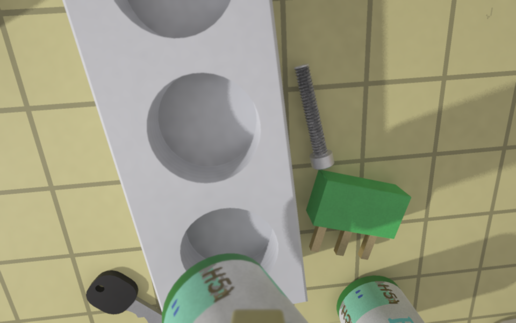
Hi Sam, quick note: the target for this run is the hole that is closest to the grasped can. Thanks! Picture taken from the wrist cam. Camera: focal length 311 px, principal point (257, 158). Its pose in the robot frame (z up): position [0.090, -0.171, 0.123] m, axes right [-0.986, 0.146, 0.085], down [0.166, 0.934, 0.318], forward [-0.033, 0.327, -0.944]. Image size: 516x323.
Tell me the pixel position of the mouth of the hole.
(229, 251)
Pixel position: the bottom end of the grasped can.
(217, 301)
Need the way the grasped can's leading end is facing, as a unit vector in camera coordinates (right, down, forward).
[-0.41, -0.20, 0.89]
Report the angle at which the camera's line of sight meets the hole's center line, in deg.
35°
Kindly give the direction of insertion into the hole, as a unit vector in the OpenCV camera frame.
[-0.08, -0.32, 0.94]
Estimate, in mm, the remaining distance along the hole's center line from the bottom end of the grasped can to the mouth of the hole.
18.4 mm
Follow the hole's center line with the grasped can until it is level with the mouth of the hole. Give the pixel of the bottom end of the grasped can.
(219, 263)
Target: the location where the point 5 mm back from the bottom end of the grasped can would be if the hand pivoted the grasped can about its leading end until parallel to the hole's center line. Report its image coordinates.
(217, 314)
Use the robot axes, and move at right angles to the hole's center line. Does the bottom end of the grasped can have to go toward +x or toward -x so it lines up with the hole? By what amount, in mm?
-x, 4.5 mm
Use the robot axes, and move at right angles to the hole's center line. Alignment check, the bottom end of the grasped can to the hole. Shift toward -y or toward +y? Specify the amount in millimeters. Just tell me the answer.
-y, 4.2 mm
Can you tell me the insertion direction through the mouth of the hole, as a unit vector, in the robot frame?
[0.00, 0.00, -1.00]
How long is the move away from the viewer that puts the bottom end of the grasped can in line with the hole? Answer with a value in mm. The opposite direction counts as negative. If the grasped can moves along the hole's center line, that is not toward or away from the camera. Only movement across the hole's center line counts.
-5.0
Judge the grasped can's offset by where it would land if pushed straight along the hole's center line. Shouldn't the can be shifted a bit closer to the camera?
Yes
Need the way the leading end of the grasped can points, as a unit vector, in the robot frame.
[0.34, 0.05, -0.94]
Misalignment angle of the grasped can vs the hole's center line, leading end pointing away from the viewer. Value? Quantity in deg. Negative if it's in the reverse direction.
+7
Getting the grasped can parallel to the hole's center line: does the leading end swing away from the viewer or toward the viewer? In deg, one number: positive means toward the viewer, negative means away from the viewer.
+7
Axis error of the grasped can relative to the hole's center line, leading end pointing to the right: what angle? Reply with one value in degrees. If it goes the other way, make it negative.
-19
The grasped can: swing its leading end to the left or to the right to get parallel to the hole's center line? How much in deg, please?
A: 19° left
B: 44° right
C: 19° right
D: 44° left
C
